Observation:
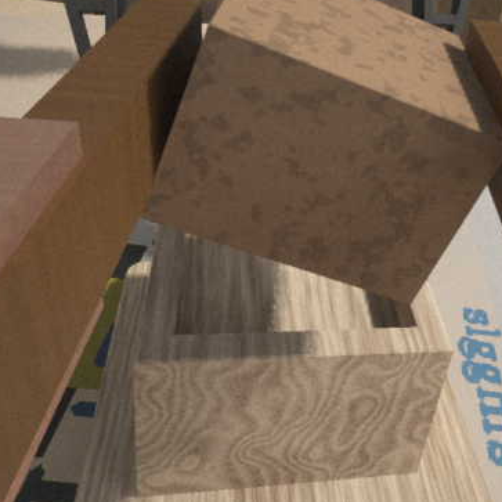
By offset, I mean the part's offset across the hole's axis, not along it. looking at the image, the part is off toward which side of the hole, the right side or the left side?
the left side

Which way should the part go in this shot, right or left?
It should go right.

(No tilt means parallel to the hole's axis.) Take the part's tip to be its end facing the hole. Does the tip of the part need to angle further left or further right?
Further right

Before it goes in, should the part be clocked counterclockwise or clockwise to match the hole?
counterclockwise

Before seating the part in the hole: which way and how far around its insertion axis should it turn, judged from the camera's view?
counterclockwise 8.4°

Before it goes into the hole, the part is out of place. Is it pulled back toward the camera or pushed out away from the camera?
Pulled back

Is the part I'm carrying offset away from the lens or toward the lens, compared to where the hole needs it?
It's offset toward the lens.

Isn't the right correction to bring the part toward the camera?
No
